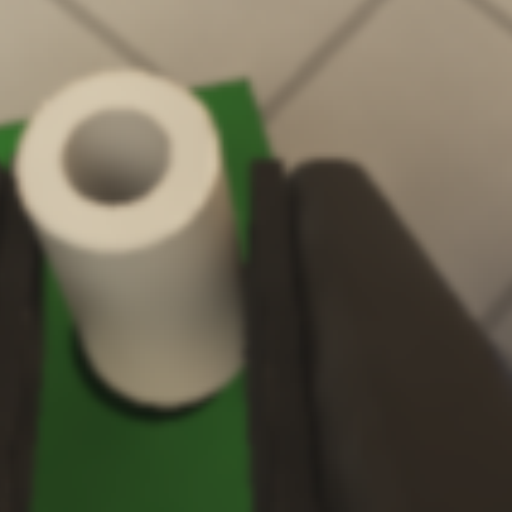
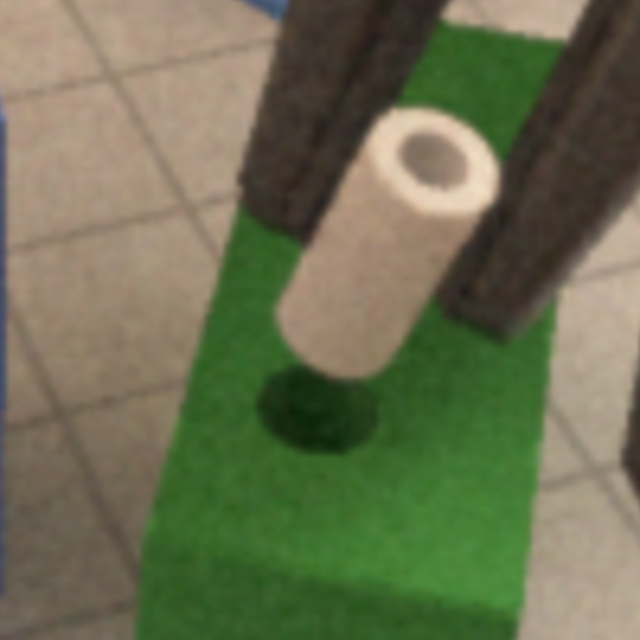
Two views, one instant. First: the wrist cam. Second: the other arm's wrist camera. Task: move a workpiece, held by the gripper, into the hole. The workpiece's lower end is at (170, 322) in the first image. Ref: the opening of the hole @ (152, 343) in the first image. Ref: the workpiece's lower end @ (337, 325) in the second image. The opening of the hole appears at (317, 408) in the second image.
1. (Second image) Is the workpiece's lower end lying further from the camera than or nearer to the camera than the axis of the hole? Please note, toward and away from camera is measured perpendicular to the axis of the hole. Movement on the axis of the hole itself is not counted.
Further
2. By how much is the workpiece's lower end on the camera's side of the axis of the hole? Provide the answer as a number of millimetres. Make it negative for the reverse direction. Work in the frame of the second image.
-1.8
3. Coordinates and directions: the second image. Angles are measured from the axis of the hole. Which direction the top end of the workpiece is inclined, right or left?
It is inclined to the right.
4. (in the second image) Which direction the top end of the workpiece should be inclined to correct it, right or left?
It should be inclined to the left.
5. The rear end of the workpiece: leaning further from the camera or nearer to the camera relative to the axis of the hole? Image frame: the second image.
Nearer
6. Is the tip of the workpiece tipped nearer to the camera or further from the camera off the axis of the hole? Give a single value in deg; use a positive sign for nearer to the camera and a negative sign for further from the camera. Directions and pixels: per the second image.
-6
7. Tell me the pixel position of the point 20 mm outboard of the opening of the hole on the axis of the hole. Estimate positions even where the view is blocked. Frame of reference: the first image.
(193, 225)
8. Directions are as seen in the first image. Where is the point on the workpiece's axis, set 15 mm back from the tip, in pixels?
(137, 221)
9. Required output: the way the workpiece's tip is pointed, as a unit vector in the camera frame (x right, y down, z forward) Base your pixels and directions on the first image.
[0.12, 0.47, 0.87]
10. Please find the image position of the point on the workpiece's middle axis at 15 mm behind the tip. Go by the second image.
(397, 223)
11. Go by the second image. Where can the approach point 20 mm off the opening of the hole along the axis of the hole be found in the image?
(343, 248)
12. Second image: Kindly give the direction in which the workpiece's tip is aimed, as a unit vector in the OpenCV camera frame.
[-0.20, 0.60, 0.78]
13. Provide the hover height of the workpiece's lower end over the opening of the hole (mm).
9.0
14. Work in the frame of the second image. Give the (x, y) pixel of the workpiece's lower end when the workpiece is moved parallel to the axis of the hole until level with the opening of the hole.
(326, 394)
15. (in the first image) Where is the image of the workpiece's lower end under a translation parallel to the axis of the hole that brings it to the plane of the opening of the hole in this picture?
(152, 370)
